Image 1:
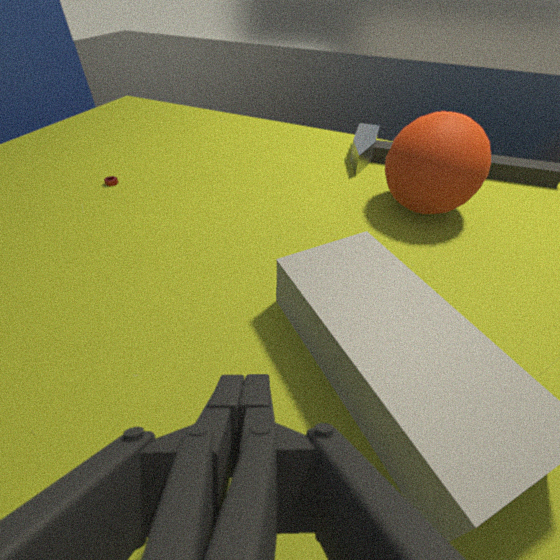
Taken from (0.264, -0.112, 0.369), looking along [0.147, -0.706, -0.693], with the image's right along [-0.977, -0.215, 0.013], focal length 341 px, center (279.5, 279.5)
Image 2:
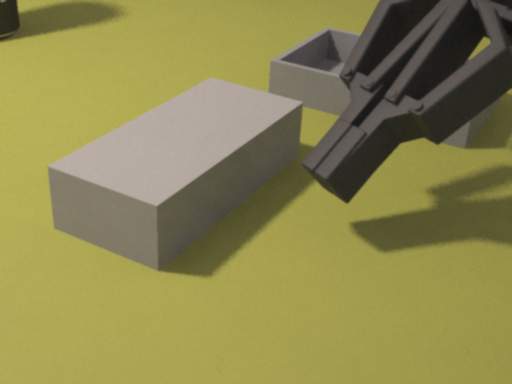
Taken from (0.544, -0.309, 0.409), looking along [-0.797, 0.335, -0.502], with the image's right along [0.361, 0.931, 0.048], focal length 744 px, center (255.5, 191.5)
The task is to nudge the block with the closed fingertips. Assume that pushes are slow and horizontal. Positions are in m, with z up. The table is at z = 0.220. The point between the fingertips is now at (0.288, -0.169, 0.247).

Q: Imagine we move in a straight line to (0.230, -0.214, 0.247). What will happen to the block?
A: It slides along with almost no turn.

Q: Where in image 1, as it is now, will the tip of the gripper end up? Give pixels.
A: (400, 335)

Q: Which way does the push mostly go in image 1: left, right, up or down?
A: right

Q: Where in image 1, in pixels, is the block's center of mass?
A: (393, 349)

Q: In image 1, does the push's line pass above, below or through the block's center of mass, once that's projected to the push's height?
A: Through it

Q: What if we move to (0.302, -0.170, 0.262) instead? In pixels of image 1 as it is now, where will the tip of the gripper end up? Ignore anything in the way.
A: (205, 371)

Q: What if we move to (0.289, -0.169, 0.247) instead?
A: (243, 403)
